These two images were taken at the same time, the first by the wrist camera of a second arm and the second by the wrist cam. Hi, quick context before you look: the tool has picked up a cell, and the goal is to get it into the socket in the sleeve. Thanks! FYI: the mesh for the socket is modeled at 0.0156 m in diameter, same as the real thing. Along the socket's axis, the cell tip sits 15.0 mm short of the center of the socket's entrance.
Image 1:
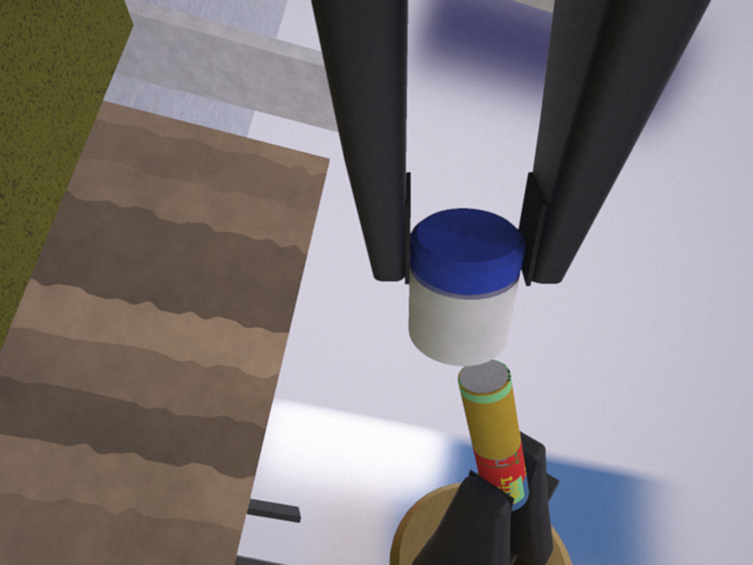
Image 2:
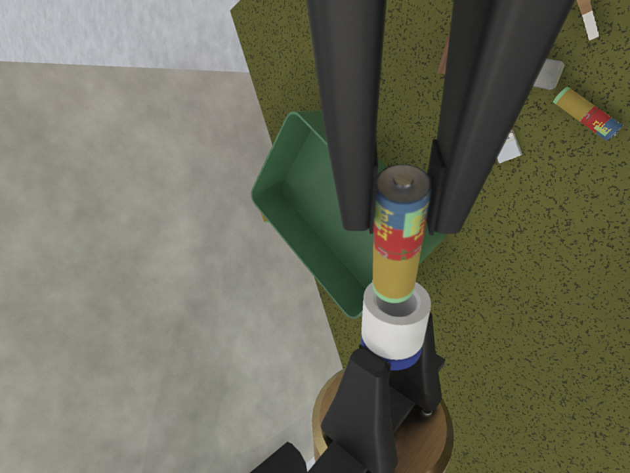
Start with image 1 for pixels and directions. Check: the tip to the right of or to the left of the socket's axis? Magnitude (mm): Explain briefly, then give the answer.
Tip at (483, 375), socket at (457, 329)
Gap along the axis ≈ 15.0 mm
Pushed straight in, it lands at (489, 335)
Its miss has a component of 32.6 px to the right
Scale that way ≈ 4.02 px/mm
Offset = 32.6 / 4.02 = 8.1 mm
Answer: Right, 8.1 mm
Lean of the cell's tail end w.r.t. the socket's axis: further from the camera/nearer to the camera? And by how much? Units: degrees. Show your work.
Tip at (483, 375)
30 mm back along its center line: (497, 449)
If it were straight, that would be at (473, 441)
The difference has a component of 5.4 px nearer to the camera
At about 2.82 px/mm, that's 5.4 / 2.82 = 1.9 mm
Its tail end leans asin(1.9 / 30) = 4° that way, so its tip points further from the camera
Answer: Nearer, 4°
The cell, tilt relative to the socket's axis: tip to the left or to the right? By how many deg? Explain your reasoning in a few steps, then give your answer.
Tip at (483, 375)
30 mm back along its center line: (497, 449)
If it were straight, that would be at (473, 441)
The difference has a component of 24.8 px to the right
At about 3.41 px/mm, that's 24.8 / 3.41 = 7.3 mm
Its tail end leans asin(7.3 / 30) = 14° that way, so its tip points to the left
Answer: Left, 14°
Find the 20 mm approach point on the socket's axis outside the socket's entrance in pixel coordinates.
(452, 381)
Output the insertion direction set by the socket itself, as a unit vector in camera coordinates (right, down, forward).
[-0.03, -0.79, -0.61]
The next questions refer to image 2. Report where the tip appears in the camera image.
(393, 285)
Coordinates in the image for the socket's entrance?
(396, 299)
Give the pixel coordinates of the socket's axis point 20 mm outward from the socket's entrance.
(402, 259)
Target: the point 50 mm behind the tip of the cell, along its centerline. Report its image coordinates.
(403, 182)
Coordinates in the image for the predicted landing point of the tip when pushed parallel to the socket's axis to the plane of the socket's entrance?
(389, 313)
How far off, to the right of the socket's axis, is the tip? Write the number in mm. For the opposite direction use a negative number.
-1.9
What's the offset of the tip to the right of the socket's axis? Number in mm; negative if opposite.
-1.9
